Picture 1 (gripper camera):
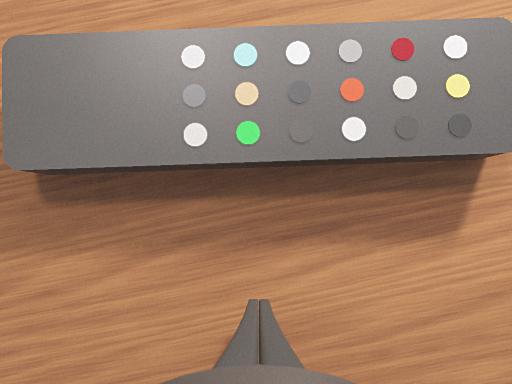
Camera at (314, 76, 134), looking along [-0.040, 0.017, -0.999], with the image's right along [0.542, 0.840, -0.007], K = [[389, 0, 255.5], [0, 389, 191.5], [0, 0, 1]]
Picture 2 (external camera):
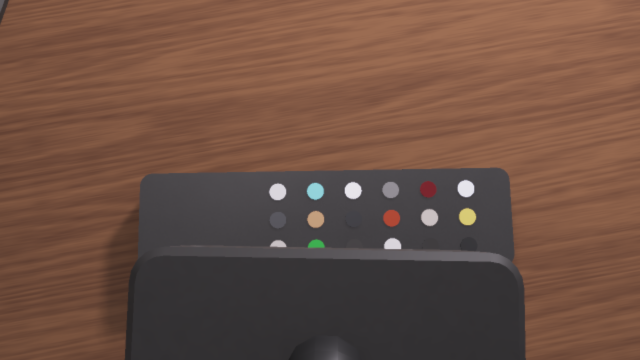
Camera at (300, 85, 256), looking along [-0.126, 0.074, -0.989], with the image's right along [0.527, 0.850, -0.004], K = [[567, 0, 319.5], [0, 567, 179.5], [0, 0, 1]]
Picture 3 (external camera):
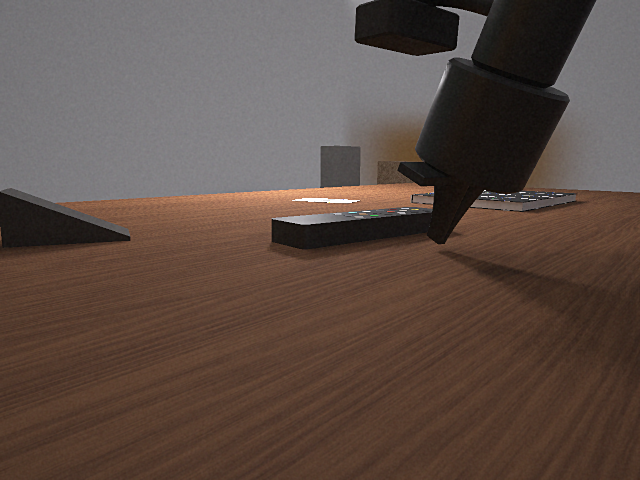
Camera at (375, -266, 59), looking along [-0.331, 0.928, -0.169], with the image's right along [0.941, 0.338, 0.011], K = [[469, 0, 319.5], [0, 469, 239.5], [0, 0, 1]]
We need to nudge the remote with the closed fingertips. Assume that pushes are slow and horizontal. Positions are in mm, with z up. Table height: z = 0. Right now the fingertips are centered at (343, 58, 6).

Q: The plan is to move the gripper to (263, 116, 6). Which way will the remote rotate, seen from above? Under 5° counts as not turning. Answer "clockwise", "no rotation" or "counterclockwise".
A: counterclockwise
